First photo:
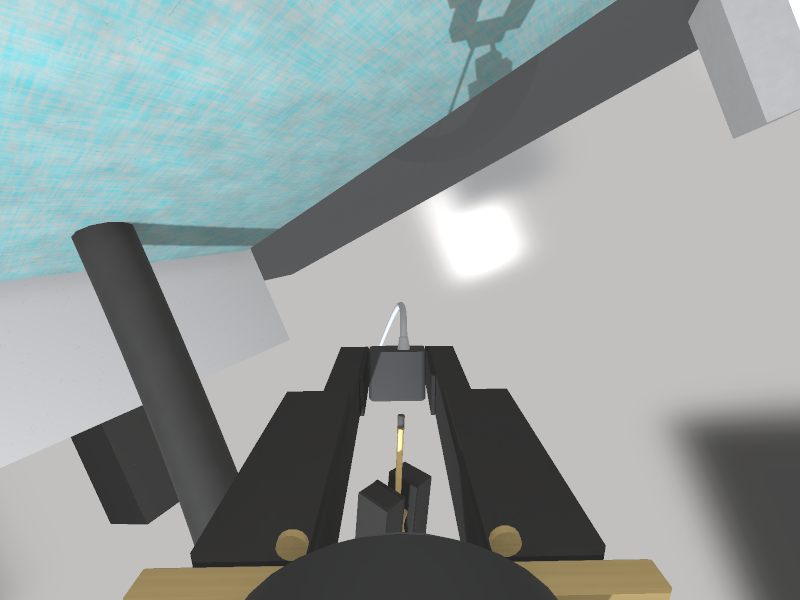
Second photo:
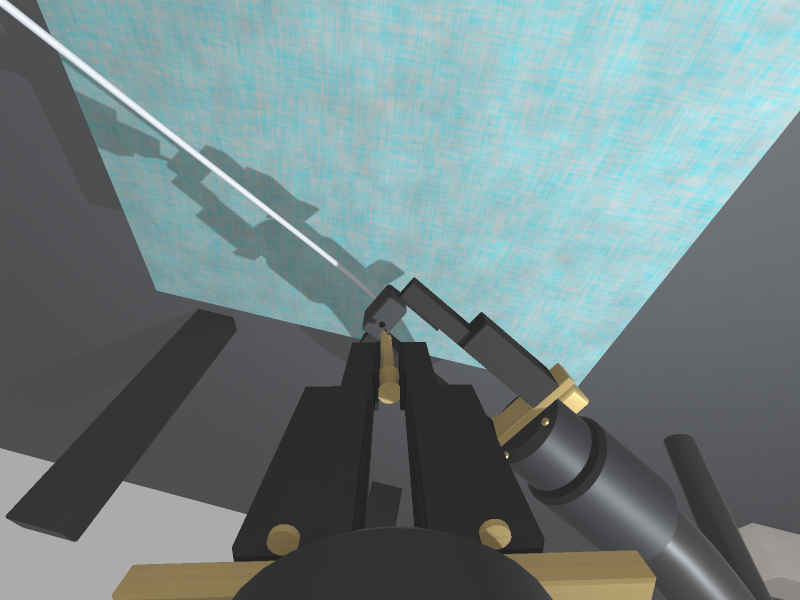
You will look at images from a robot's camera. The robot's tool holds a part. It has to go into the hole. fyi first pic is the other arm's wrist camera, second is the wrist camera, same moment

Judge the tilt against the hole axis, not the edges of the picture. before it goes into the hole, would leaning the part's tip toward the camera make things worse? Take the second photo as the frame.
no
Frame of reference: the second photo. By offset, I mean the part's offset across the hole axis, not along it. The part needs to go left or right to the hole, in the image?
Left
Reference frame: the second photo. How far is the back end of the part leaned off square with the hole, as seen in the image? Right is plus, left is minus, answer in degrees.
2°
